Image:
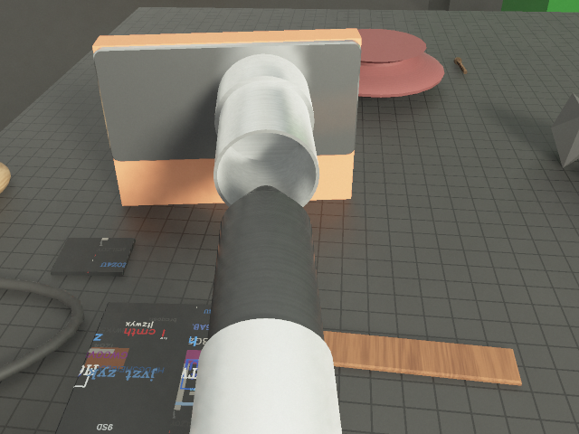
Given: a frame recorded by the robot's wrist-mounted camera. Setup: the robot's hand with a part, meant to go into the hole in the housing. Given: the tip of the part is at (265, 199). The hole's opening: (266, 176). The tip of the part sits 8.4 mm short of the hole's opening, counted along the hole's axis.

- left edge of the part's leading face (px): (248, 200)
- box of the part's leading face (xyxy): [248, 185, 282, 213]
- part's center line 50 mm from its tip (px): (265, 302)
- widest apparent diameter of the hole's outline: 99 px
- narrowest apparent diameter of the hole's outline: 84 px
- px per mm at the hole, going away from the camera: 2.4
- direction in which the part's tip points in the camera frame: [0.00, -0.54, 0.84]
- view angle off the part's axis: 34.1 degrees
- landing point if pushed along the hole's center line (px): (265, 186)
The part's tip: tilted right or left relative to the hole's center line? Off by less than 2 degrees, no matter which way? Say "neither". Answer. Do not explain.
neither
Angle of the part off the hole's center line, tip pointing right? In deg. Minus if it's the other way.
+1.1
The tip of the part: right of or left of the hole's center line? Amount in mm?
left, 0.6 mm
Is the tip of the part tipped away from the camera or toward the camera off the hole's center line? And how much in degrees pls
toward, 0.3 degrees
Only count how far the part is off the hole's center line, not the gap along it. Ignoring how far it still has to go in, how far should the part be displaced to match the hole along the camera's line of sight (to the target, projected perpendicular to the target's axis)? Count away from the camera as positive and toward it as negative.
-4.1 mm
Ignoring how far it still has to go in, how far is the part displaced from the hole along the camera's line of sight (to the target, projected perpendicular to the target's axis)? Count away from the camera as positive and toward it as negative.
+4.1 mm
